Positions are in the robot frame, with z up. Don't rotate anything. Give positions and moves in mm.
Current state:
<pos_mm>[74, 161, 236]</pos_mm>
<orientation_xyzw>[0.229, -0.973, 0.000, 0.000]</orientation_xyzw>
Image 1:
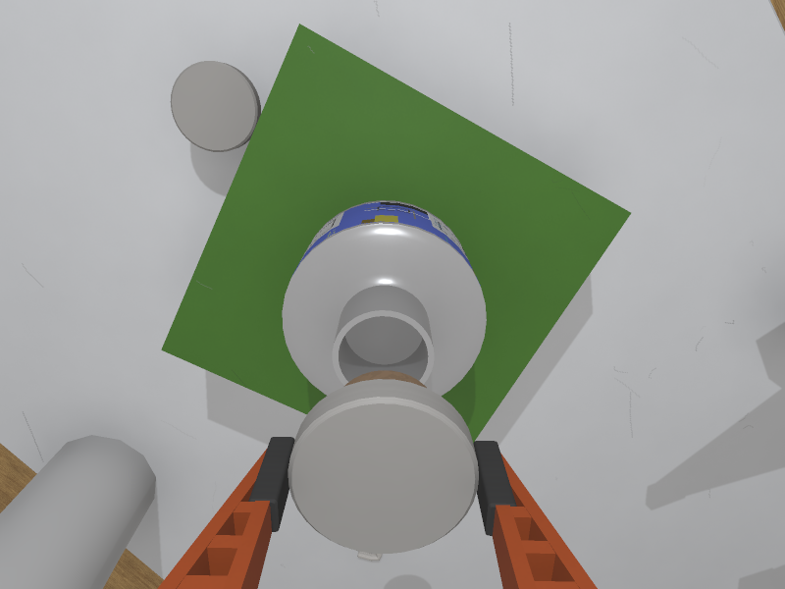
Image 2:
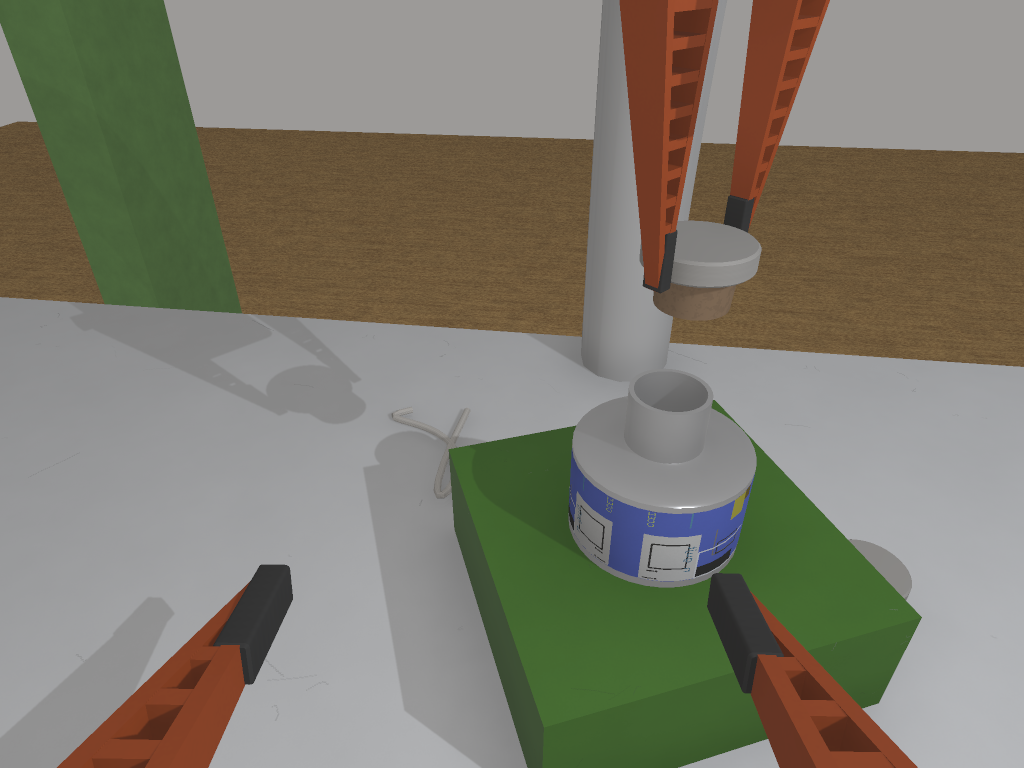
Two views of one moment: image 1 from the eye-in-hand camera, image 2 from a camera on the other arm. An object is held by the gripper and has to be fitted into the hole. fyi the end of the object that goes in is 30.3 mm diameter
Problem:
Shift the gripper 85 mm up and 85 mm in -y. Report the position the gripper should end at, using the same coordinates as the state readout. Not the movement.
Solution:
[74, 76, 321]
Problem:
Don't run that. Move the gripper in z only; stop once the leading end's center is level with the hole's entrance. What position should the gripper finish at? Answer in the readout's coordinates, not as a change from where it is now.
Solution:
[74, 161, 193]
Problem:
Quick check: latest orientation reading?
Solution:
[0.229, -0.973, 0.000, 0.000]
